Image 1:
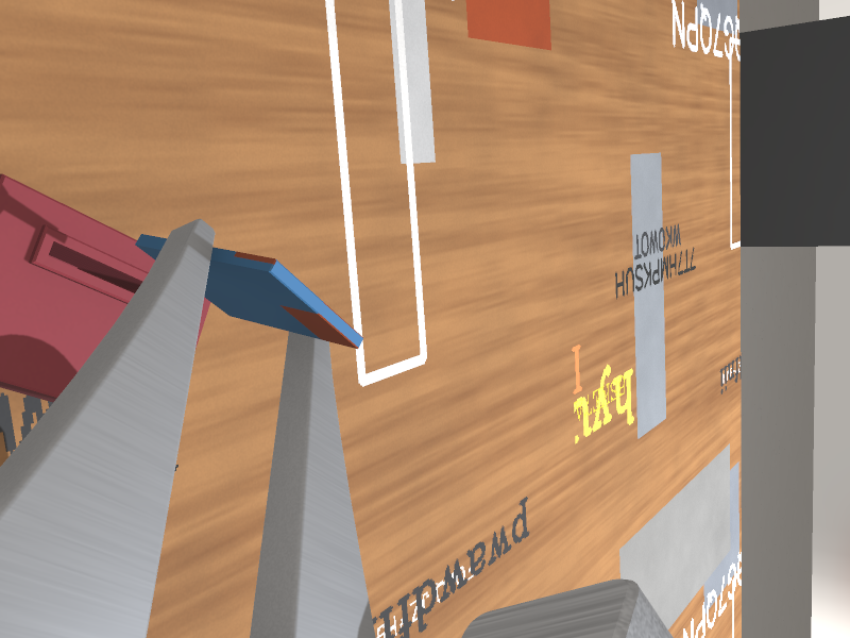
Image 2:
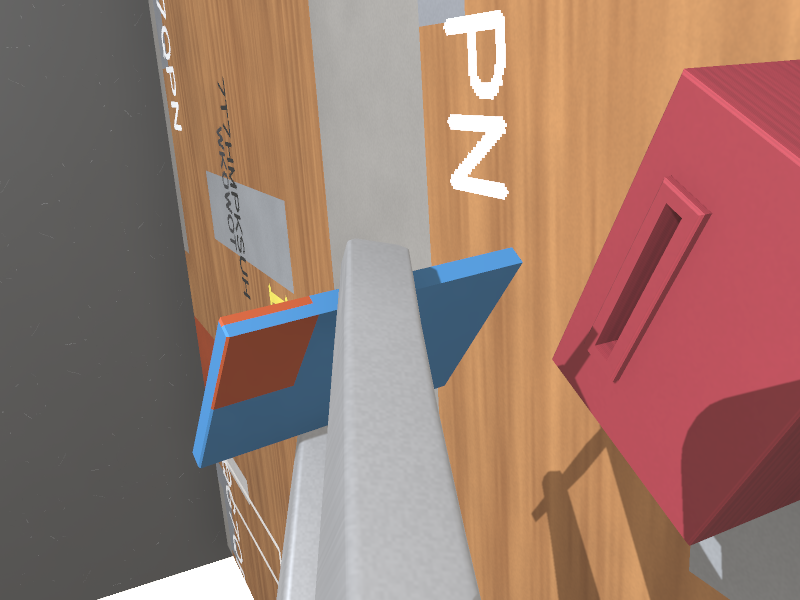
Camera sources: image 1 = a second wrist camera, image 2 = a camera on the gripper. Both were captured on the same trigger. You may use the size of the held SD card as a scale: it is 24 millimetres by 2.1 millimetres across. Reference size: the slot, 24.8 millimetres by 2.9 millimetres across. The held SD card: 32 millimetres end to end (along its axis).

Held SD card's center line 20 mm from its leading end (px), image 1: [266, 295]
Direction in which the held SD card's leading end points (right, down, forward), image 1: [-0.79, -0.17, 0.59]
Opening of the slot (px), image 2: [634, 288]
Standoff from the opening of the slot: 23 mm
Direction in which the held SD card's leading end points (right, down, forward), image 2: [0.84, -0.22, 0.51]
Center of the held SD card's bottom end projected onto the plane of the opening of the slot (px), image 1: [110, 274]
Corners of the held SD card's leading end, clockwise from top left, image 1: [140, 233], [234, 305], [228, 315], [134, 244]
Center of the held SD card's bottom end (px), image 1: [187, 277]
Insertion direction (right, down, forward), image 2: [0.90, -0.18, 0.41]

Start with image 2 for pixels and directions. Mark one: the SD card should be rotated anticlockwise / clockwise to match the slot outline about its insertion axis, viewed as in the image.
anticlockwise

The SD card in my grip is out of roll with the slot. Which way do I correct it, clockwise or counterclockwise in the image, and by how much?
Counterclockwise, by 9°.
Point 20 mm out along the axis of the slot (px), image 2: [501, 318]
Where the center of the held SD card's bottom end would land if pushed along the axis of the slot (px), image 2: [634, 287]
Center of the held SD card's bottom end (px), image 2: [476, 322]

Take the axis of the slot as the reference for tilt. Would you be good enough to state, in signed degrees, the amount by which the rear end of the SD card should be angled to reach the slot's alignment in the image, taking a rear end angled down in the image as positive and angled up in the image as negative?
-3°

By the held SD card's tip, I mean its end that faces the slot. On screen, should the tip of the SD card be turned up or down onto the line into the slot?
down
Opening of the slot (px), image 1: [110, 274]
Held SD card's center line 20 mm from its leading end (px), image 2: [321, 368]

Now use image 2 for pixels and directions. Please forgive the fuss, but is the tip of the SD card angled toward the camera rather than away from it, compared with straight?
No

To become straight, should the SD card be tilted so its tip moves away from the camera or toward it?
It should be tilted so its tip moves toward the camera.
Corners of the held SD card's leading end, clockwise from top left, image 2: [513, 246], [524, 261], [445, 385], [437, 371]
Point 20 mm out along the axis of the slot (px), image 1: [174, 276]
